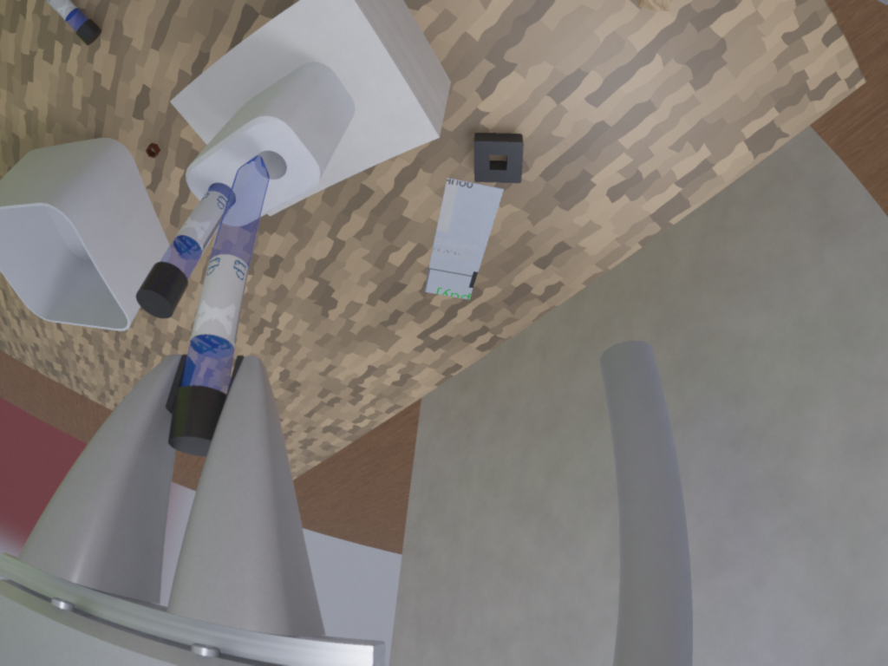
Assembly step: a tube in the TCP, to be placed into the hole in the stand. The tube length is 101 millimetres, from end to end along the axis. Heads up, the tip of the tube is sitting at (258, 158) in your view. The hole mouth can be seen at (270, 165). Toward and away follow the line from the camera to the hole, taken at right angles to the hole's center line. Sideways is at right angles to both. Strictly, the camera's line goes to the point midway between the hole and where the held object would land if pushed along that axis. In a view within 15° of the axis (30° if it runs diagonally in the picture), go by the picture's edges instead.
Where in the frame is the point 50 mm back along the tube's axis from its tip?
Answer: (228, 267)
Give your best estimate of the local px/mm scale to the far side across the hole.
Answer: 2.2
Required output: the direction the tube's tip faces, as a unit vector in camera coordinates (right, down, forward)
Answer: [-0.09, -0.84, 0.53]
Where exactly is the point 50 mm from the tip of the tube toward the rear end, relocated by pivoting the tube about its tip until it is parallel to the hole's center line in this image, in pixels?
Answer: (194, 256)
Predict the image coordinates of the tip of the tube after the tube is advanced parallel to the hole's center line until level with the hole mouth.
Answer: (260, 155)
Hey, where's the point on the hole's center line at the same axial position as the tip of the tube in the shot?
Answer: (268, 168)
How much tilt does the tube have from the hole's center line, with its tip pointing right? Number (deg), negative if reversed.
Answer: -11.6
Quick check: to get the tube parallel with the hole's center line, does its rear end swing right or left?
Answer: Left
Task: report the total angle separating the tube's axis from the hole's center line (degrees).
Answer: 11.9°
